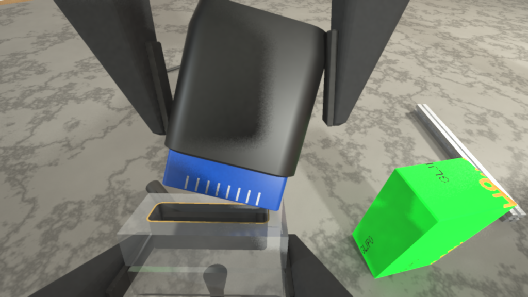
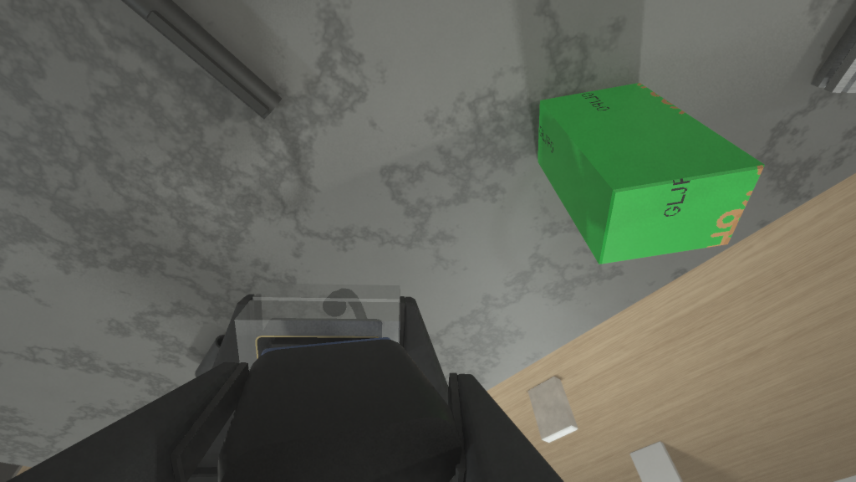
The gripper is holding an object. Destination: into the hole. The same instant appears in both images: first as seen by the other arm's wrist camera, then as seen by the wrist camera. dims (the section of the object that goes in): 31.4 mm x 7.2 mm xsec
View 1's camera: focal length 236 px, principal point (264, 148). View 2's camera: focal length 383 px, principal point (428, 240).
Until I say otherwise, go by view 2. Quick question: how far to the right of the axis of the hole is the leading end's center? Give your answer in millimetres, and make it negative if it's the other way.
2.9

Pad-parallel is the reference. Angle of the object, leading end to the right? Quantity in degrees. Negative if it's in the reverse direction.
-18

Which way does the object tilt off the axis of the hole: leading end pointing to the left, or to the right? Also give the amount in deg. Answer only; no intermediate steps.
Left, 8°

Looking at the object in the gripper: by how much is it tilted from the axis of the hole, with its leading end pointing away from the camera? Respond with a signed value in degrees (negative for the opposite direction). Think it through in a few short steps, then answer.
Leading end at (329, 356)
30 mm back along its center line: (340, 414)
If it were straight, that would be at (300, 458)
The difference has a component of 42.8 px nearer to the camera
At about 4.52 px/mm, that's 42.8 / 4.52 = 9.5 mm
Its back end leans asin(9.5 / 30) = 18° that way, so its leading end points further from the camera
Answer: 18

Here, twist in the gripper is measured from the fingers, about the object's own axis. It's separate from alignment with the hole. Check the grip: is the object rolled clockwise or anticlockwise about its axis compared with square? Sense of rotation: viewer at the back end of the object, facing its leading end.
Anticlockwise

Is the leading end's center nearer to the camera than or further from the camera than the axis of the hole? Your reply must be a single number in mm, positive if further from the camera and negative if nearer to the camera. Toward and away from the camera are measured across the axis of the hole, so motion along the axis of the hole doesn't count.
-2.5
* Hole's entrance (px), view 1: (210, 212)
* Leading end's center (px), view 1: (222, 194)
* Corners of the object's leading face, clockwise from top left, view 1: (160, 184), (170, 177), (276, 202), (279, 212)
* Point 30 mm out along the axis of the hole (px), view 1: (201, 105)
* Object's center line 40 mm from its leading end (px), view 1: (258, 46)
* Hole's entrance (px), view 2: (319, 349)
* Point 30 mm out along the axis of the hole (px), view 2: (289, 442)
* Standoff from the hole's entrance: 5.0 mm
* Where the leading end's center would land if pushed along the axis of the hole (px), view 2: (333, 344)
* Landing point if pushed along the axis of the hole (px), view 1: (223, 209)

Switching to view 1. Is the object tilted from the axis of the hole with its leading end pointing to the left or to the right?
Left

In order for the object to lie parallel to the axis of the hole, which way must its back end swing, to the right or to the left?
Left
